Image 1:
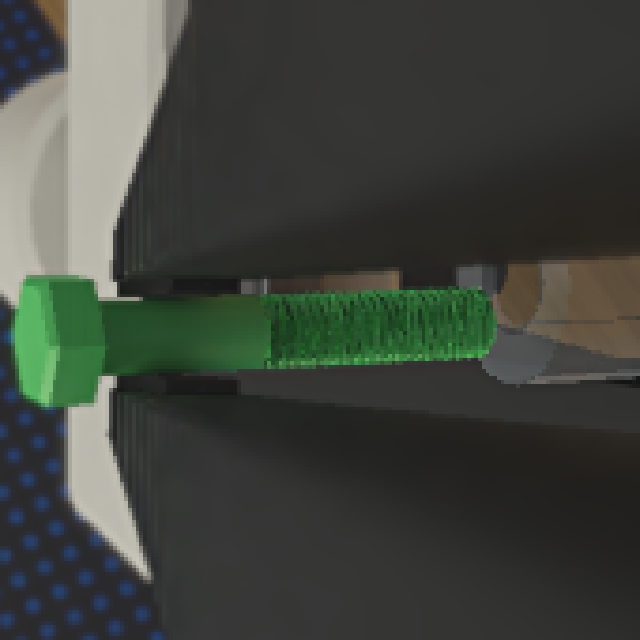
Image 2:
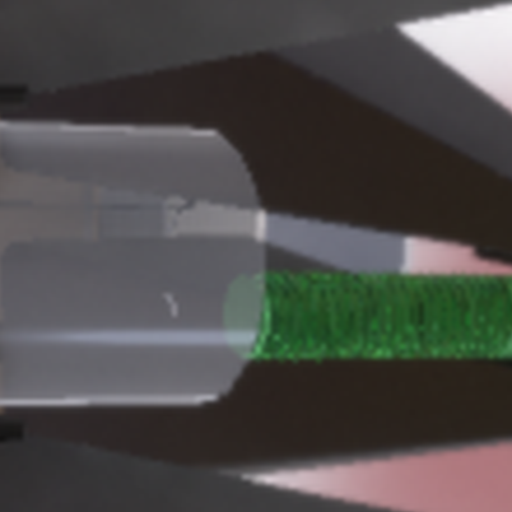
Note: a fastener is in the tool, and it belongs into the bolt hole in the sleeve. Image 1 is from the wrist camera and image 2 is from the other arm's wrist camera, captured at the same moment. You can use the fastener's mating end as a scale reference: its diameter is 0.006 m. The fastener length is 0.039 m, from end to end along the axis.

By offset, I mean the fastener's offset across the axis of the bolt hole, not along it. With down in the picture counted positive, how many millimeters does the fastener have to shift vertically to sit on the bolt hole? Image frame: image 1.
-3.4 mm
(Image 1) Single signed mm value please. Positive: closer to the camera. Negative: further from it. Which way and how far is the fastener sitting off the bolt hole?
1.0
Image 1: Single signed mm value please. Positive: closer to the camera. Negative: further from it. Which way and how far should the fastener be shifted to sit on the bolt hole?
-1.0
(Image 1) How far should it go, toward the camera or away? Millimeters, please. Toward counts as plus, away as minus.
-1.0 mm
